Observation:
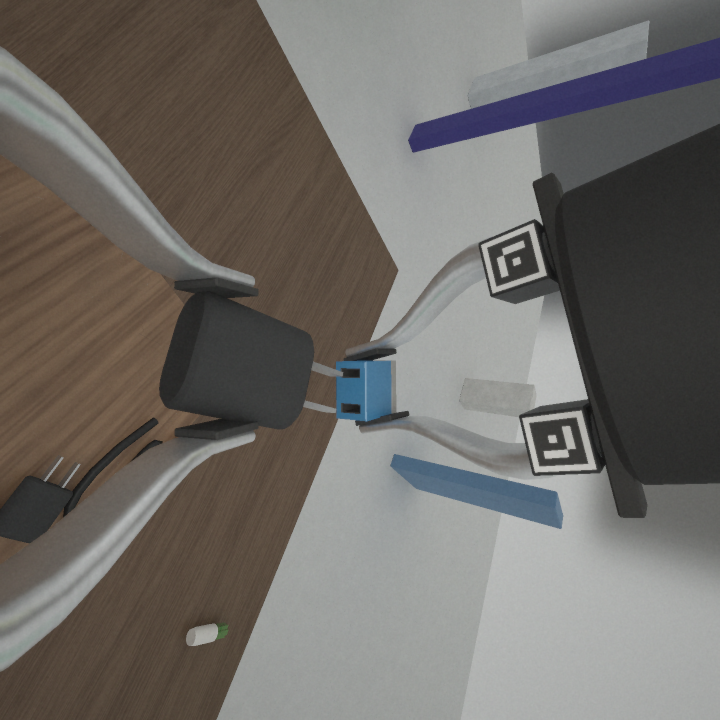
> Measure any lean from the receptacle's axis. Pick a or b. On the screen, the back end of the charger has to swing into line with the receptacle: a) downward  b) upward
a

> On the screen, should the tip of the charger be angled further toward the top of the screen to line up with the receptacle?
Yes

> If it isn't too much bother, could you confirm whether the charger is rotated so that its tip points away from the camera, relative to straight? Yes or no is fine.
No

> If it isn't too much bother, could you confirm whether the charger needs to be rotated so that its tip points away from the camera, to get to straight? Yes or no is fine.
Yes

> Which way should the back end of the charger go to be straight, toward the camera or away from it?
Toward the camera, by 10°.

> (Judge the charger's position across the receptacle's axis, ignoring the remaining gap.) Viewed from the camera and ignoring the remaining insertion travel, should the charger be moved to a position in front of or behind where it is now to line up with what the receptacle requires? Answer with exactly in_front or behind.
in_front
